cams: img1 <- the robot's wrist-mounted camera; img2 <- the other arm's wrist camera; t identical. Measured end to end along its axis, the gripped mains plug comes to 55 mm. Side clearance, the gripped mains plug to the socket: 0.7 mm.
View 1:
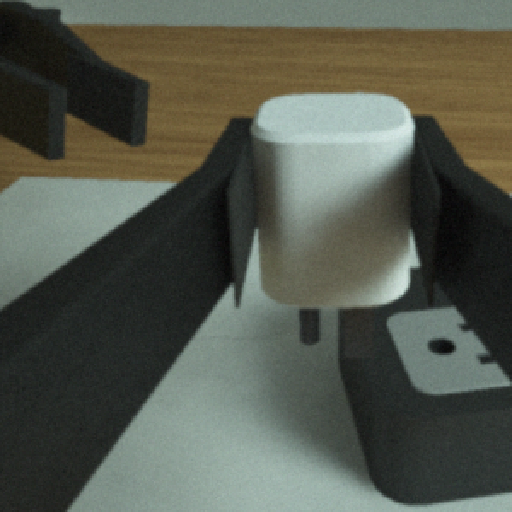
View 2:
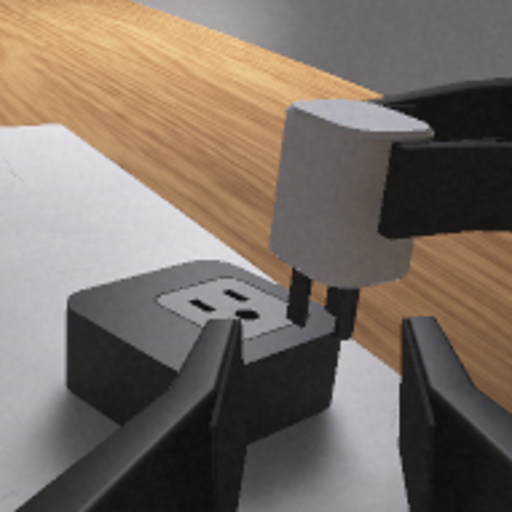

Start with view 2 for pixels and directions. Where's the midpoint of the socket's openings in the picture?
[231, 307]
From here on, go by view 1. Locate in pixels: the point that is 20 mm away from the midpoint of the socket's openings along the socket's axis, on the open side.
[470, 272]
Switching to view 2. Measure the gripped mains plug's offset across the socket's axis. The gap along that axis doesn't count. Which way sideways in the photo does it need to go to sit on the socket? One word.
left
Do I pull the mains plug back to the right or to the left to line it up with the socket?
left
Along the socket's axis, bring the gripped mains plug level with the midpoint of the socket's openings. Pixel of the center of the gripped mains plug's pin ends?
[324, 349]
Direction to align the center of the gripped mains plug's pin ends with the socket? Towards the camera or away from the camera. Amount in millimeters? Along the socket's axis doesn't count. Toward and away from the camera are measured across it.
Away, 19.7 mm
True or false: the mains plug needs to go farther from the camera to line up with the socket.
True
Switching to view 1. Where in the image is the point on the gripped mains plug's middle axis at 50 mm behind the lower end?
[332, 135]
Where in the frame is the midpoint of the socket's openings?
[464, 343]
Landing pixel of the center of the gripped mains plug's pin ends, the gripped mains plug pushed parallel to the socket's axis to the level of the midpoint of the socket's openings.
[335, 362]
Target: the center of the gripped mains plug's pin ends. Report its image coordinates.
[335, 340]
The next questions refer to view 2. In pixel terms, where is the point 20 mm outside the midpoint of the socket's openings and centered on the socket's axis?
[239, 238]
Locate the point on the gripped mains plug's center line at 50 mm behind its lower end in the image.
[357, 134]
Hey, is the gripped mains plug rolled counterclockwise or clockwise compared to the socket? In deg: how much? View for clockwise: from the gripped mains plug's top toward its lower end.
Clockwise, 10°
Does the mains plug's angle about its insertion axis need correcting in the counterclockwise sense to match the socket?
Yes.
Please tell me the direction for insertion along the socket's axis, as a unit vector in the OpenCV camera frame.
[-0.13, 0.87, 0.47]
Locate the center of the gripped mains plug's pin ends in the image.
[327, 327]
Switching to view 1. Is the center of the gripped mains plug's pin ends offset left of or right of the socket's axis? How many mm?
Left, 30.3 mm
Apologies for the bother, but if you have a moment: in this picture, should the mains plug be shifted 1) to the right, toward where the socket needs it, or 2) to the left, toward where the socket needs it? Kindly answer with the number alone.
1
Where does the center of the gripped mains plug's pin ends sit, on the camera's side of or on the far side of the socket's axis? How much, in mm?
Camera's side, 10.7 mm
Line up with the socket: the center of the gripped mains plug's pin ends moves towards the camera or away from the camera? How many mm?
Away, 10.7 mm
